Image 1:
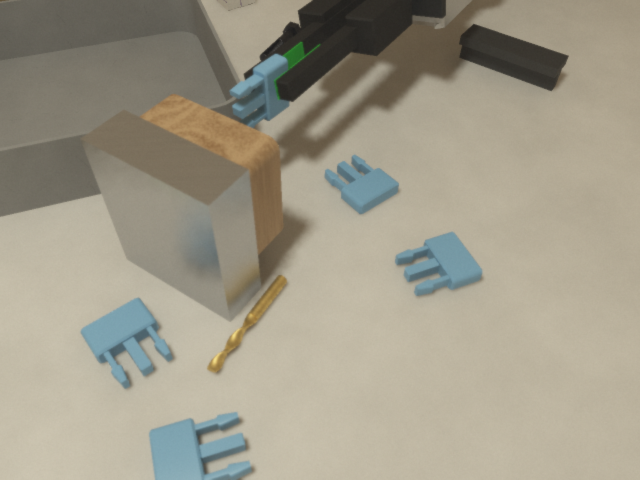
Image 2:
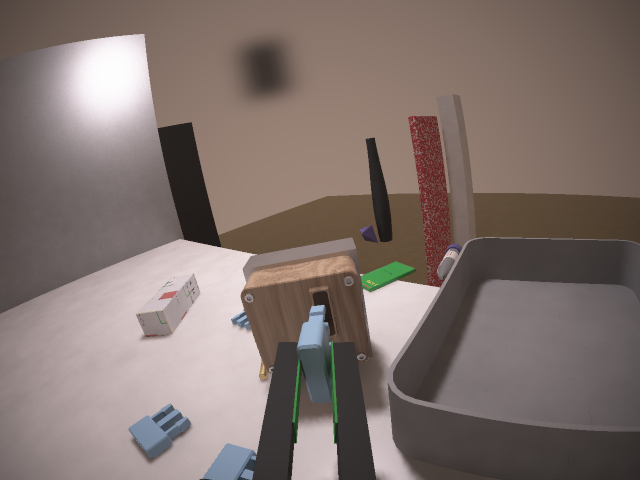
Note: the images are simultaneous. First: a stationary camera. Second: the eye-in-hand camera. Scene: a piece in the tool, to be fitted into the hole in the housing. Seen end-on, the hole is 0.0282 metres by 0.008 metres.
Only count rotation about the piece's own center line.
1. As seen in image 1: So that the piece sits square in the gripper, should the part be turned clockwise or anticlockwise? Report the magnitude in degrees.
10.4° anticlockwise

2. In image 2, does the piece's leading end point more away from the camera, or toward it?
away

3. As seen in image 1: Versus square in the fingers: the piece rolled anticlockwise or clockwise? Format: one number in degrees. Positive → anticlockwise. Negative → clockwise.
-10.4

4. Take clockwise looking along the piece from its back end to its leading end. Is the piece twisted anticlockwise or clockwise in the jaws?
anticlockwise
